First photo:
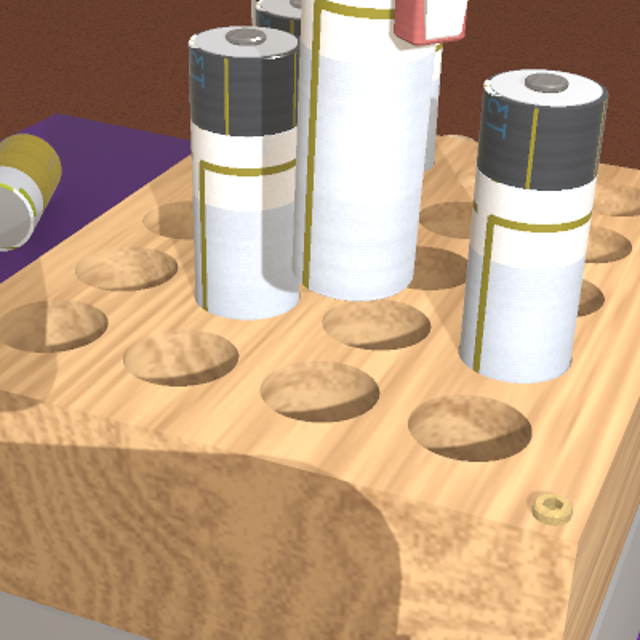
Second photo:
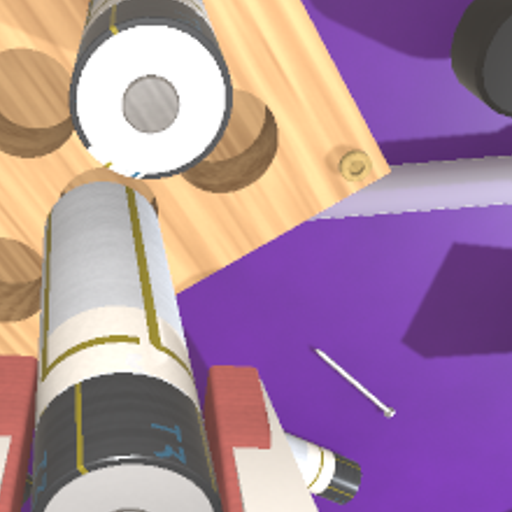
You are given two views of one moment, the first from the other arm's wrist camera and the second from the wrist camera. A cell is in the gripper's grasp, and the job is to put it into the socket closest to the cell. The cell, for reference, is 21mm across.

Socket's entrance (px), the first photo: (320,390)
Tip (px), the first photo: (352,271)
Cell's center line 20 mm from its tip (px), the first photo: (359,164)
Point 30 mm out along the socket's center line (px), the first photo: (324,236)
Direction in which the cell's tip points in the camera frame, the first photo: [-0.05, 0.81, 0.58]
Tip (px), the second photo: (102,234)
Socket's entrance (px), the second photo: (107,215)
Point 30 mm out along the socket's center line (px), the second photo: (102,286)
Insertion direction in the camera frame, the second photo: [0.02, -0.53, 0.85]
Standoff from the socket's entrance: 22.0 mm
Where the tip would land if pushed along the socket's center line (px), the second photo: (105,187)
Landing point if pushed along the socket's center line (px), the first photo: (348,380)

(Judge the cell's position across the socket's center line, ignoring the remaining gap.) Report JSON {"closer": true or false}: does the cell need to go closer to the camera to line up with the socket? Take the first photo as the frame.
{"closer": true}

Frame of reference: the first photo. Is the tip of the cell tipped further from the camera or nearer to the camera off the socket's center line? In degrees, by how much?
4° further

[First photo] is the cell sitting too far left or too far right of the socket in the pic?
too far right

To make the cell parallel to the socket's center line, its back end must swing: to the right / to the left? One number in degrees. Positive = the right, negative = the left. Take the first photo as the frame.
-1
